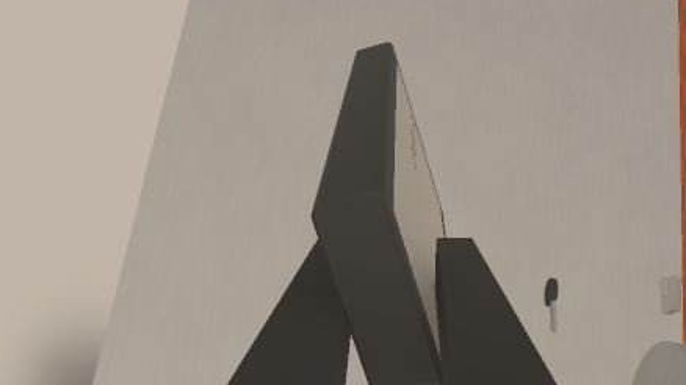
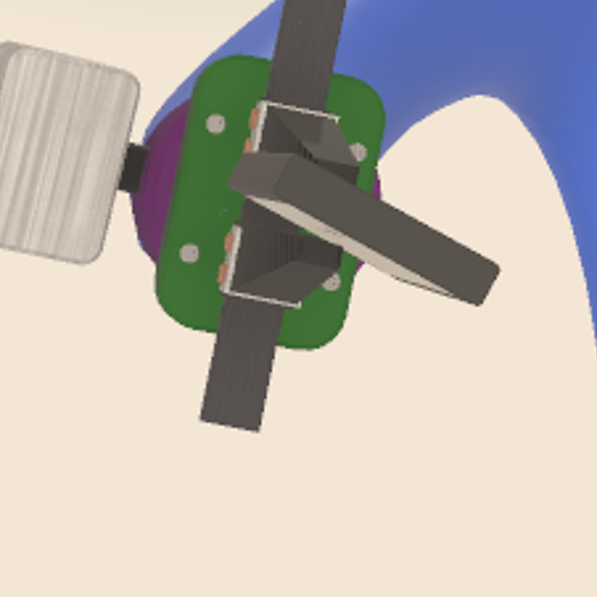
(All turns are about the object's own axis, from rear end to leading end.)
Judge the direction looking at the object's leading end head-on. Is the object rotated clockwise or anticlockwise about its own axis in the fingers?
Clockwise
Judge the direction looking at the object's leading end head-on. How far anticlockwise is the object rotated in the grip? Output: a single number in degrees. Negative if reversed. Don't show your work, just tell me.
-17
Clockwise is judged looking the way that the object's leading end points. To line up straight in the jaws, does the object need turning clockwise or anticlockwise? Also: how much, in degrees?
Clockwise, 17°
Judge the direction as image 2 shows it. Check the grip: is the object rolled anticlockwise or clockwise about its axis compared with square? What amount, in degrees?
Clockwise, 17°
